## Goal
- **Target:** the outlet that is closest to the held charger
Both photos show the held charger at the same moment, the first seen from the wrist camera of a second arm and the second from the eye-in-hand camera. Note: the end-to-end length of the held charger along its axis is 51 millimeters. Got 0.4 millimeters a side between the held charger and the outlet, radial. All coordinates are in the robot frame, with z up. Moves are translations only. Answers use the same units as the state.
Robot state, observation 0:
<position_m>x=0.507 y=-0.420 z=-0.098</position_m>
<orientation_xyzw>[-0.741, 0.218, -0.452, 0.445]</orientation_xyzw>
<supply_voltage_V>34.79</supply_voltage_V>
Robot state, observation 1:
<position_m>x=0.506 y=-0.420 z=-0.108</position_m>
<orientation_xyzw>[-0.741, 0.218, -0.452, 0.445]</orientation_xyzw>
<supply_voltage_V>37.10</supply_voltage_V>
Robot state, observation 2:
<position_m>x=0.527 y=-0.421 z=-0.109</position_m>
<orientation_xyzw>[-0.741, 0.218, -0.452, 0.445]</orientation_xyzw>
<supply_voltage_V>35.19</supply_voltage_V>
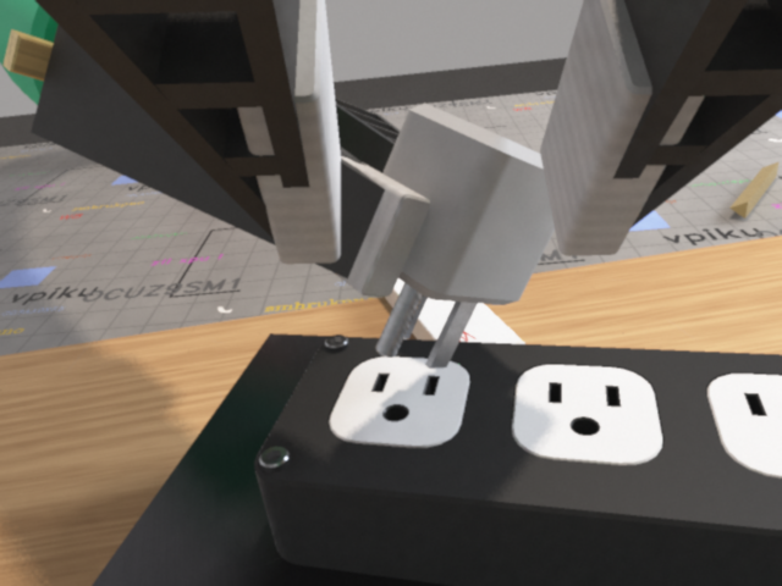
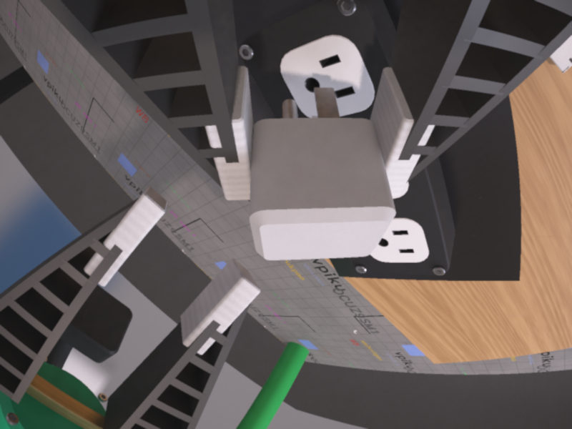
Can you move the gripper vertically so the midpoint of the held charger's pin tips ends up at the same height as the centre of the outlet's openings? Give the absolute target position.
x=0.527 y=-0.421 z=-0.123

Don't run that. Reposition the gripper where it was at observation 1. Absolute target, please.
x=0.506 y=-0.420 z=-0.108
